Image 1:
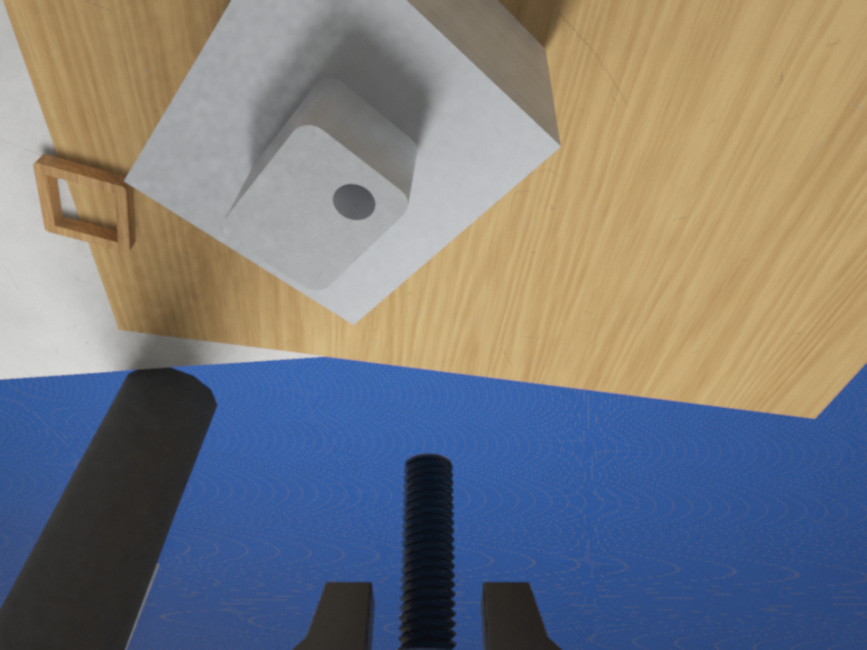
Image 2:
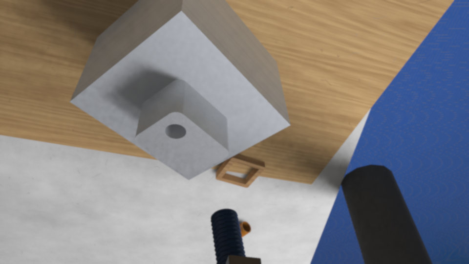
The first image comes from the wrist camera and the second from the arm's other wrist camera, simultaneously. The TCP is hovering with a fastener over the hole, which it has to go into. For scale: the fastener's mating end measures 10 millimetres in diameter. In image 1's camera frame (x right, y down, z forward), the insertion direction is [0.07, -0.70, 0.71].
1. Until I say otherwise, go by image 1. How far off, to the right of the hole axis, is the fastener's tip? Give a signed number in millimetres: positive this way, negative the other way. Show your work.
Tip at [428, 463], hole at [354, 202]
Gap along the axis ≈ 61.9 mm
Pushed straight in, it lands at [445, 267]
Its miss has a component of 100.9 px right
Scale that way ≈ 3.84 px/mm
Offset = 100.9 / 3.84 = 26.3 mm
=> 26.3
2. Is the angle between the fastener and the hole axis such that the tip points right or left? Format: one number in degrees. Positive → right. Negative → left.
-5
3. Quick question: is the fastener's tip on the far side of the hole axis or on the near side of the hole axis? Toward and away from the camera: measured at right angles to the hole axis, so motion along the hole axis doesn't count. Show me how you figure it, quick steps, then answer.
Image 1: tip at [428, 463], hole at [354, 202]
Image 2: tip at [223, 216], hole at [175, 131]
Let g be the gap along the axis, d the offset away from image 1's camera, and s the offset to the right in image 1
s ≈ 26.3 mm
In image 1 it looks 45.1 mm out along the axis: 0.58 g + 0.81 d - 0.12 s = 45.1
In image 2 it looks 19.9 mm across the axis (right is positive): 0.98 d + 0.18 s = 19.9
Solving: g = 61.6 mm, d = 15.5 mm
=> Far side
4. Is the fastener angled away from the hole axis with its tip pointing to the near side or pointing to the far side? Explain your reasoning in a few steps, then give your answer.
Tip at [428, 463]
30 mm back along its center line: [427, 625]
If it were straight, that would be at [415, 618]
The difference has a component of 6.6 px to the far side
At about 2.32 px/mm, that's 6.6 / 2.32 = 2.8 mm
Its rear end leans asin(2.8 / 30) = 5° that way, so its tip points to the near side
=> Near side
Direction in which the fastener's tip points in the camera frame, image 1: [0.00, -0.78, 0.63]
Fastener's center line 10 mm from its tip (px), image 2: [228, 241]
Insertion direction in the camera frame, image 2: [-0.05, -0.71, 0.70]
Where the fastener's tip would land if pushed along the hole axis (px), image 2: [220, 102]
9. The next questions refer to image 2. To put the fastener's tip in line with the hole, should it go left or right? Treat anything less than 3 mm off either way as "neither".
Left
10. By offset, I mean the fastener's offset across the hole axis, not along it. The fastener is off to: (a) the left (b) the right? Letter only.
b
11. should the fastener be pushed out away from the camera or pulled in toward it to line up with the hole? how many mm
pushed out away from the camera, 21.4 mm
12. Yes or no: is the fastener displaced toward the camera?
Yes
